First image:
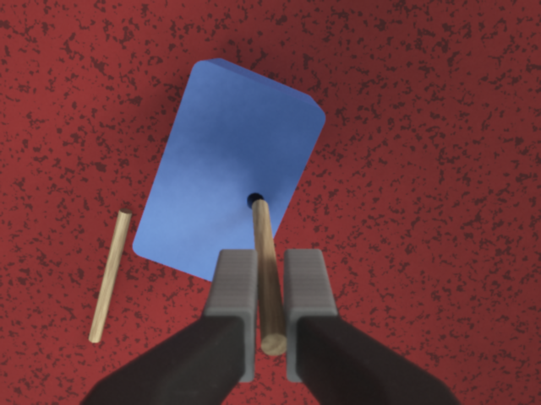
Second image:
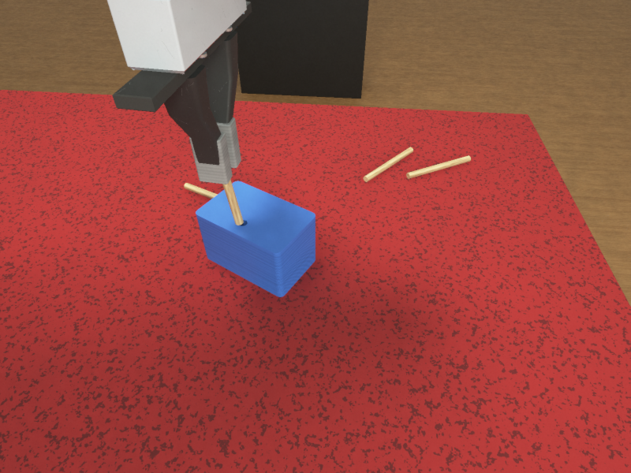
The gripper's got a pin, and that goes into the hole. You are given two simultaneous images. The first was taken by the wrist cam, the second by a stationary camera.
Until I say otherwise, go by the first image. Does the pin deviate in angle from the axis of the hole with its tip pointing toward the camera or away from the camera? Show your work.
Tip at x=260, y=207
50 mm back along its center line: x=268, y=288
If it were straight, that would be at x=255, y=273
The difference has a component of 13.8 px away from the camera
At about 3.63 px/mm, that's 13.8 / 3.63 = 3.8 mm
Its back end leans asin(3.8 / 50) = 4° that way, so its tip points toward the camera
So: toward
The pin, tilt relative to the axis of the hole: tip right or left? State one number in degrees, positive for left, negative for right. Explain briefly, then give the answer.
Tip at x=260, y=207
50 mm back along its center line: x=268, y=288
If it were straight, that would be at x=255, y=273
The difference has a component of 14.3 px right
At about 4.07 px/mm, that's 14.3 / 4.07 = 3.5 mm
Its back end leans asin(3.5 / 50) = 4° that way, so its tip points left
So: 4
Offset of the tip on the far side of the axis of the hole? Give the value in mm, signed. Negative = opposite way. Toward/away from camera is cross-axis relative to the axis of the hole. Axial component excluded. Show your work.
The first image: tip at x=260, y=207, hole at x=255, y=201
The second image: tip at x=239, y=222, hole at x=242, y=222
Let g be the gap along the axis, d the offset away from the first image's camera, and s the offset to the right in the first image
s ≈ 1.9 mm
In the first image it looks 1.9 mm out along the axis: 0.31 g + 0.95 d - 0.02 s = 1.9
In the second image it looks 0.6 mm out along the axis: 0.75 g + 0.32 d - 0.58 s = 0.6
Solving: g = 1.6 mm, d = 1.5 mm
So: 1.5
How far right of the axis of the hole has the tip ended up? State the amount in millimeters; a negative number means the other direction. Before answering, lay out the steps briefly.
Tip at x=260, y=207, hole at x=255, y=201
Gap along the axis ≈ 1.6 mm
Pushed straight in, it lands at x=260, y=205
Its miss has a component of 5.3 px right
Scale that way ≈ 2.86 px/mm
Offset = 5.3 / 2.86 = 1.9 mm
So: 1.9
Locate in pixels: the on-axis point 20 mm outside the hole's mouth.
x=253, y=221
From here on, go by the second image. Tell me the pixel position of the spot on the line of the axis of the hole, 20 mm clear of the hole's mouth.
x=239, y=199
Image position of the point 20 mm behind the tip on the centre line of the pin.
x=232, y=200
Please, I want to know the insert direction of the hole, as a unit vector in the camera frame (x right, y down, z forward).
[0.00, 0.72, 0.70]
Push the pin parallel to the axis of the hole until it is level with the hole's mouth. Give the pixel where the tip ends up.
x=239, y=224
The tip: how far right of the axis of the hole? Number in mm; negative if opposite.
-2.2
